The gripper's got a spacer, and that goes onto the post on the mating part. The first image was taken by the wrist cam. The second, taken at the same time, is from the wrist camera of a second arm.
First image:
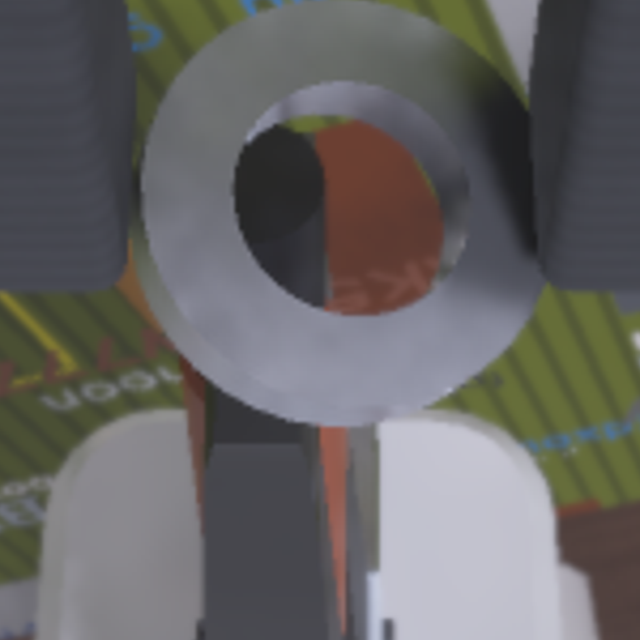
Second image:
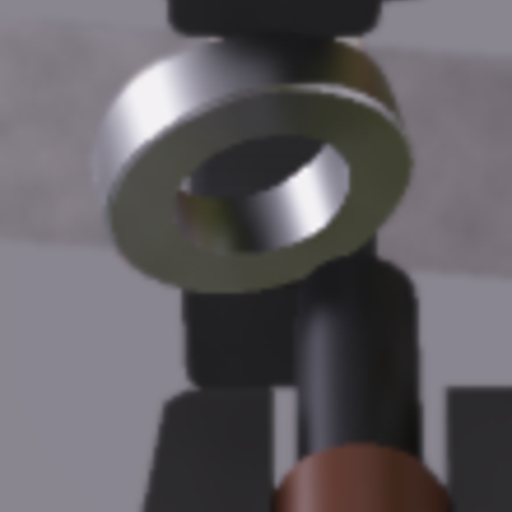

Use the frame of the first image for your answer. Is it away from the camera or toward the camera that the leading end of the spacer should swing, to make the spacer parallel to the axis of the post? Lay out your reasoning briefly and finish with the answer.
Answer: Leading end at (330, 225)
10 mm back along its center line: (386, 157)
If it were straight, that would be at (330, 99)
The difference has a component of 51.8 px toward the camera
At about 20.7 px/mm, that's 51.8 / 20.7 = 2.5 mm
Its back end leans asin(2.5 / 10) = 14° that way, so its leading end points away from the camera
Answer: Toward
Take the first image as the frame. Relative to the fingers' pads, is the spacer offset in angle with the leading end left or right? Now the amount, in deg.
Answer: Left, 13°
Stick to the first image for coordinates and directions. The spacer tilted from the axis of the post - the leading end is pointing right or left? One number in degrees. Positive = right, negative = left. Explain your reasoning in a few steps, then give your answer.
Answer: Leading end at (330, 225)
10 mm back along its center line: (386, 157)
If it were straight, that would be at (330, 99)
The difference has a component of 53.4 px right
At about 24.72 px/mm, that's 53.4 / 24.72 = 2.2 mm
Its back end leans asin(2.2 / 10) = 13° that way, so its leading end points left
Answer: -13
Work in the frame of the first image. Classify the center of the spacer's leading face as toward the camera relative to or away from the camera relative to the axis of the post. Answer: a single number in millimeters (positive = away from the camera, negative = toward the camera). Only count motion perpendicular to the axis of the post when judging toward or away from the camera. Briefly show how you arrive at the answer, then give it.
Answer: The first image: leading end at (330, 225), post at (253, 180)
The second image: leading end at (261, 196), post at (357, 301)
Let g be the gap along the axis, d the offset away from the first image's camera, and s the offset to the right in the first image
s ≈ 3.5 mm
In the first image it looks -2.2 mm out along the axis: 0.53 g + 0.85 d - 0.03 s = -2.2
In the second image it looks 6.1 mm out along the axis: 0.64 g - 0.04 d + 0.77 s = 6.1
Solving: g = 5.0 mm, d = -5.6 mm
Answer: -5.6
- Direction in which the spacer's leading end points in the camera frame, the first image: [-0.23, 0.31, 0.92]
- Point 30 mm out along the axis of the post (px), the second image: (353, 9)
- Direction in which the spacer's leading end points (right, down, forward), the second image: [0.23, 0.77, -0.59]
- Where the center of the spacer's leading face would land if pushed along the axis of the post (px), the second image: (260, 251)
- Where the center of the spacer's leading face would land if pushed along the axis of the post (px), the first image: (330, 280)
